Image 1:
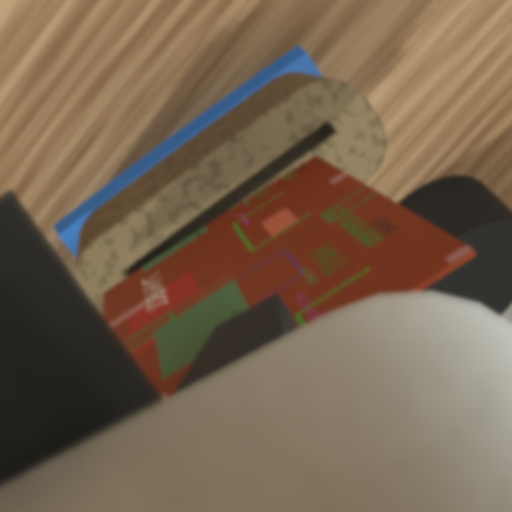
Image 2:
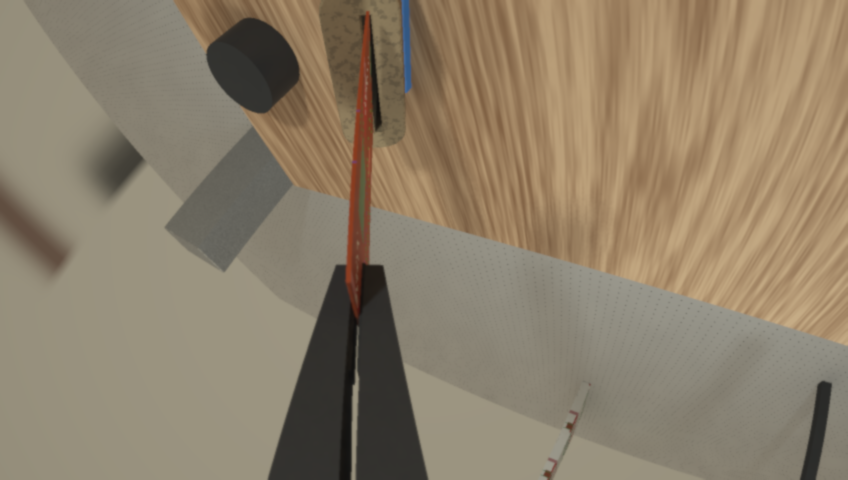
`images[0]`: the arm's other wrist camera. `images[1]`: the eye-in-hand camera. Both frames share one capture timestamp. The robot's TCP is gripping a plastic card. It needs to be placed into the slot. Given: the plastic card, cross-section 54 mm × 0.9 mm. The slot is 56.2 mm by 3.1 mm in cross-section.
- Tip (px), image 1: [209, 225]
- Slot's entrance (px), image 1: [230, 201]
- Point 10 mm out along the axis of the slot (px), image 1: [236, 209]
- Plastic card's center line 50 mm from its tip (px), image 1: [246, 290]
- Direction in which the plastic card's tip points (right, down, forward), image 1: [-0.18, -0.32, 0.93]
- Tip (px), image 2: [369, 77]
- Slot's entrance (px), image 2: [373, 81]
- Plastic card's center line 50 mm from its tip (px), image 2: [363, 197]
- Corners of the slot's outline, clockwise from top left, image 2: [360, 16], [370, 15], [382, 133], [375, 133]
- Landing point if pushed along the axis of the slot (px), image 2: [370, 67]
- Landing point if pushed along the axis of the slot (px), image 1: [206, 219]
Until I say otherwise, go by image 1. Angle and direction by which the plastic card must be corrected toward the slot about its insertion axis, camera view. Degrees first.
4° counterclockwise
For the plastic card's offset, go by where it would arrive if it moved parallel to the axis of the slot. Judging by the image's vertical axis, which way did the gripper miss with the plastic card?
Down
